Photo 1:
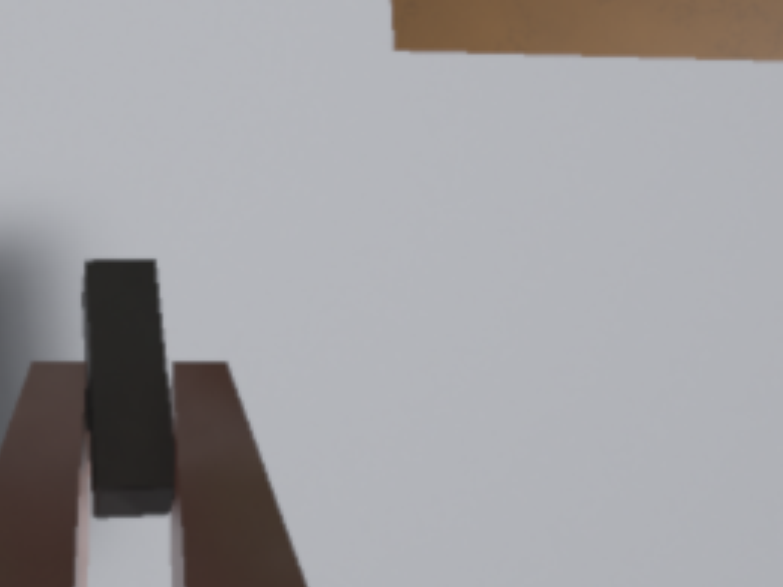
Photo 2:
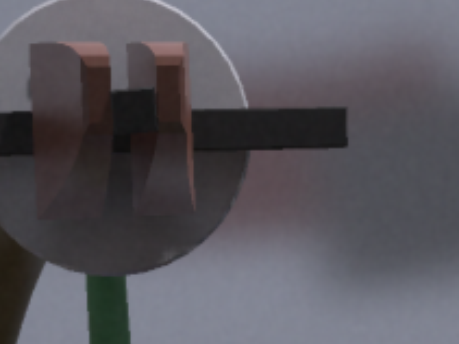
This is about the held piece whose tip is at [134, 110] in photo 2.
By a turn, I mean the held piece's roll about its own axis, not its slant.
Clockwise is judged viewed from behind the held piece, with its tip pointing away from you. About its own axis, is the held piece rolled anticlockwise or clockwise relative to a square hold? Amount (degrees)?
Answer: 4.5 degrees clockwise
